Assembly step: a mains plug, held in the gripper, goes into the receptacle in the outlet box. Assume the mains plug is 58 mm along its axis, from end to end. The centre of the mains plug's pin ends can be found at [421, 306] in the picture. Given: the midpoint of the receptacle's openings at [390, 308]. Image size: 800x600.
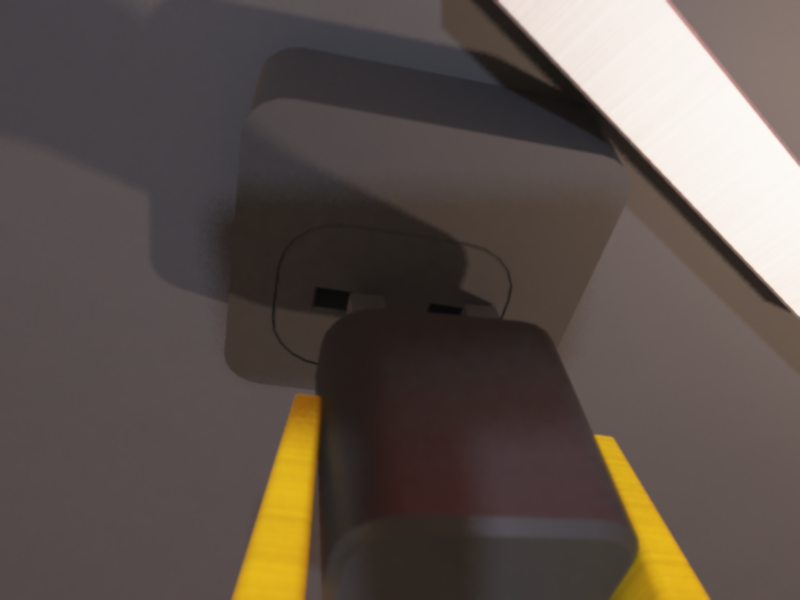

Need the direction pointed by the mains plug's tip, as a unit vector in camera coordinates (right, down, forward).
[-0.11, -0.61, 0.79]
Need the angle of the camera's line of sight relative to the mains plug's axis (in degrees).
39°
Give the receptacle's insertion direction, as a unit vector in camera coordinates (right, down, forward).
[-0.03, -0.64, 0.77]
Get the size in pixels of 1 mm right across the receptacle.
5.2
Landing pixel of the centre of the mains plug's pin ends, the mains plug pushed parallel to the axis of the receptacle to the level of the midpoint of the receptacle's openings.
[421, 302]
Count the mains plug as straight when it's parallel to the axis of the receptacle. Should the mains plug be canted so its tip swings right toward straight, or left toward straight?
Right
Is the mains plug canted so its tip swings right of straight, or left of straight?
Left
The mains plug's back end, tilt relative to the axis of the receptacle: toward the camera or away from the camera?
Toward
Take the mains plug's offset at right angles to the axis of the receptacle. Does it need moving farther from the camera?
Yes.
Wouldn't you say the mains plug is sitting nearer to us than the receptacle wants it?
Yes
